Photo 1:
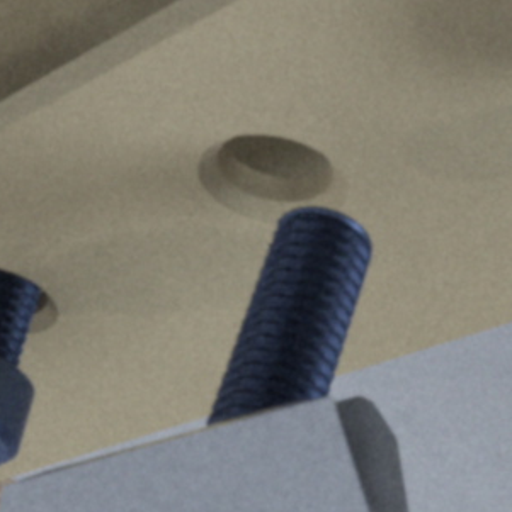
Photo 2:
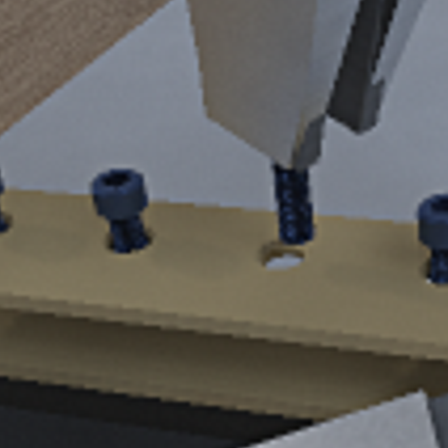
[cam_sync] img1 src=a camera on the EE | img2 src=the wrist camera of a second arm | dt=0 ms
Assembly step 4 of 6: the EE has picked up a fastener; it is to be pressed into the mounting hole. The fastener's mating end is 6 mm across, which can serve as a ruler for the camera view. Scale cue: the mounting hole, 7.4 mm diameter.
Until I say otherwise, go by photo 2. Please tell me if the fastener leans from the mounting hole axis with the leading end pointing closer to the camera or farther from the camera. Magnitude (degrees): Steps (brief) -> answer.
If it were straight, the fastener would be seen about 59° from end-on
It's seen about 66° from end-on
Its back end leans 66 - 59 = 7° farther from the camera, so its leading end points closer to the camera
Final answer: Closer, 7°
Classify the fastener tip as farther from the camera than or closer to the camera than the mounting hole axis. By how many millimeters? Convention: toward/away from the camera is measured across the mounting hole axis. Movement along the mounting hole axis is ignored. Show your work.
Photo 2: leading end at (297, 238), mounting hole at (282, 253)
Photo 1: leading end at (325, 236), mounting hole at (272, 180)
Let g be the gap along the axis, d the offset away from photo 2's camera, and s the offset to the right in photo 2
s ≈ 2.8 mm
In photo 2 it looks 2.1 mm out along the axis: 0.85 g + 0.53 d = 2.1
In photo 1 it looks 3.8 mm across the axis (right is positive): -0.97 d + 0.25 s = 3.8
Solving: g = 4.5 mm, d = -3.2 mm
Final answer: Closer, 3.2 mm
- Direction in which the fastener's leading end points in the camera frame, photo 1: [0.35, -0.72, 0.60]
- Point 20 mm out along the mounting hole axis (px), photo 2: (267, 147)
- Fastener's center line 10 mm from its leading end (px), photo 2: (291, 181)
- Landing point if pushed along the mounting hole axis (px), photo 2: (300, 261)
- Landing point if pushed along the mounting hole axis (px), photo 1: (336, 176)
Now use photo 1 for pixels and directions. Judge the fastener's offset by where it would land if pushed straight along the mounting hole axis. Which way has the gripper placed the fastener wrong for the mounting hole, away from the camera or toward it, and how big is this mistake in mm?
Toward the camera, 1.8 mm.
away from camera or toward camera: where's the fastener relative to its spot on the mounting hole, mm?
toward camera, 1.8 mm
